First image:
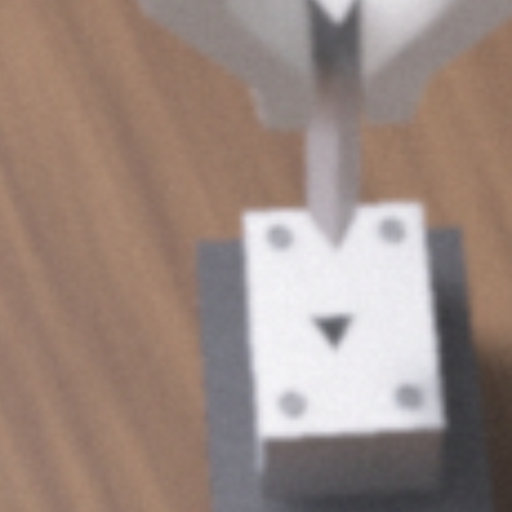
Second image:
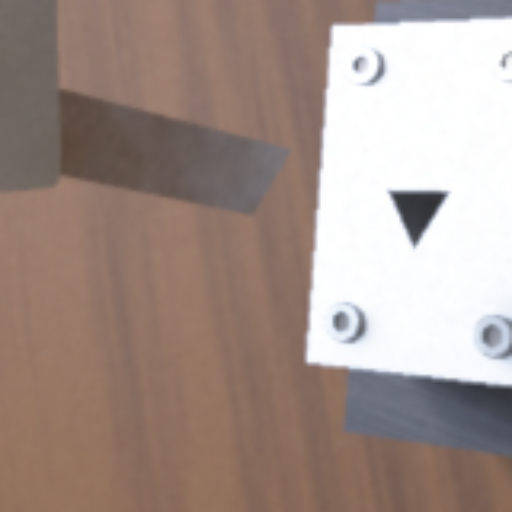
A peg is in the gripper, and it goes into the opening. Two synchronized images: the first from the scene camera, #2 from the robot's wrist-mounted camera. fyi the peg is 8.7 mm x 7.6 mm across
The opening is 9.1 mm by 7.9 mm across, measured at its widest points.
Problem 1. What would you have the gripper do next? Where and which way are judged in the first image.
It's lined up and straight, so push it straight in.
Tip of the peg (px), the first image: [334, 229]
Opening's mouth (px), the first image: [333, 327]
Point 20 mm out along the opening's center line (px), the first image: [333, 273]
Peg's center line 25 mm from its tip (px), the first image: [334, 154]
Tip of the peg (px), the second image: [256, 171]
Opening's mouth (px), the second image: [416, 210]
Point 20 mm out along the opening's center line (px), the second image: [330, 189]
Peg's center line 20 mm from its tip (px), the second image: [146, 144]
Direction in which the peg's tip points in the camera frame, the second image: [0.72, 0.18, 0.67]
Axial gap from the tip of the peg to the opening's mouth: 35 mm
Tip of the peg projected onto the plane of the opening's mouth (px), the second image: [417, 209]
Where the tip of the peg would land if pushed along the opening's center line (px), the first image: [333, 327]
